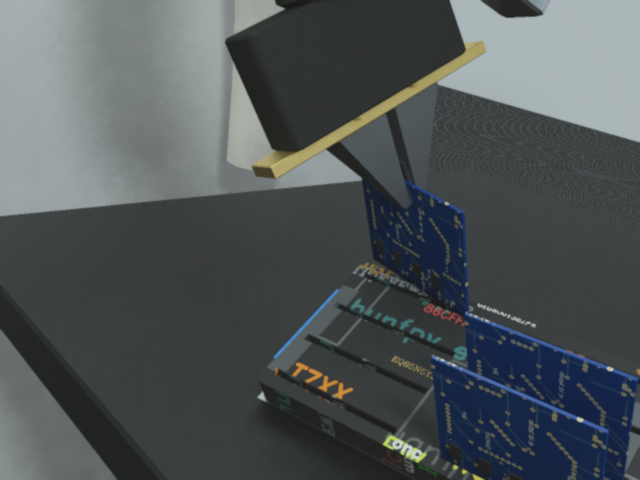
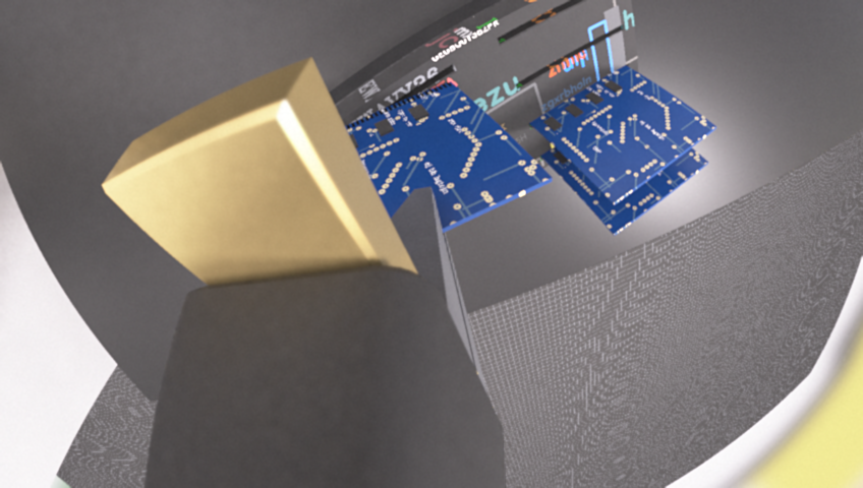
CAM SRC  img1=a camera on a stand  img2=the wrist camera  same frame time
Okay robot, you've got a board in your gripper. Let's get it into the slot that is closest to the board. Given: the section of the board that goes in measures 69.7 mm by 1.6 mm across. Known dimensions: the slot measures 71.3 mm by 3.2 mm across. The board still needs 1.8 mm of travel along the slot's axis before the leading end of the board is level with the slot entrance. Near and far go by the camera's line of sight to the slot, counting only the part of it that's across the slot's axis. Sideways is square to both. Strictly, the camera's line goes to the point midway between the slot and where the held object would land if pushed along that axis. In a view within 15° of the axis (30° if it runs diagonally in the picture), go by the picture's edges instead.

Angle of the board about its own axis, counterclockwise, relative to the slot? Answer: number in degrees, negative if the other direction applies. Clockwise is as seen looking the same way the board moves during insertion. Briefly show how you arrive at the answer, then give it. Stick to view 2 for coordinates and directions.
Across its leading end, its midline runs from x=298, y=151 to x=448, y=83
Matched to the slot, that would run from x=308, y=163 to x=442, y=68
So it's rolled about 13° clockwise
Final answer: -13
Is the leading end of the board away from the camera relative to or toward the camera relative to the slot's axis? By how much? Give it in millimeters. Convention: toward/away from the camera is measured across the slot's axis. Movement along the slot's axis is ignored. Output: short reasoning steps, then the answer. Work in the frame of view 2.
View 2: leading end at x=372, y=114, slot at x=381, y=115
View 1: leading end at x=418, y=287, slot at x=419, y=295
Let g be the gap along the axis, d the offset away from view 2's camera, and s the offset to the right in view 2
s ≈ -2.9 mm
In view 2 it looks -2.0 mm out along the axis: 0.5 g + 0.86 d + 0.02 s = -2.0
In view 1 it looks 4.3 mm out along the axis: 0.71 g - 0.52 d - 0.48 s = 4.3
Solving: g = 1.7 mm, d = -3.3 mm
Final answer: toward, 3.3 mm
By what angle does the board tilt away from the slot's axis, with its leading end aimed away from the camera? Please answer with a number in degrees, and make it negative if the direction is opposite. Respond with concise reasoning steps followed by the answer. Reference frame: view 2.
If it were straight, the board would be seen about 29° from end-on
It's seen about 29° from end-on
Its rear end leans 29 - 29 = 0°
Final answer: 0
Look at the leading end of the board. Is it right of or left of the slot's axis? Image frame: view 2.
left
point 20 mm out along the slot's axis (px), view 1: x=416, y=268
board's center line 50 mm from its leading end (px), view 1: x=411, y=214
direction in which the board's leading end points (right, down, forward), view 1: [0.15, 0.75, 0.64]
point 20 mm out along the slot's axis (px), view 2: x=395, y=138
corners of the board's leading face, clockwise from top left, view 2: x=297, y=149, x=447, y=82, x=448, y=85, x=298, y=152
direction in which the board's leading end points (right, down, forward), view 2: [-0.37, -0.70, 0.61]
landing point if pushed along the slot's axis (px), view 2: x=371, y=113
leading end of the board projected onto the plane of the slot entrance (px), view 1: x=419, y=290
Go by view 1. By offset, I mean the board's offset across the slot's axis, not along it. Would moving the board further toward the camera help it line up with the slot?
Yes
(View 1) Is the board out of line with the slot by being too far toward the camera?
No
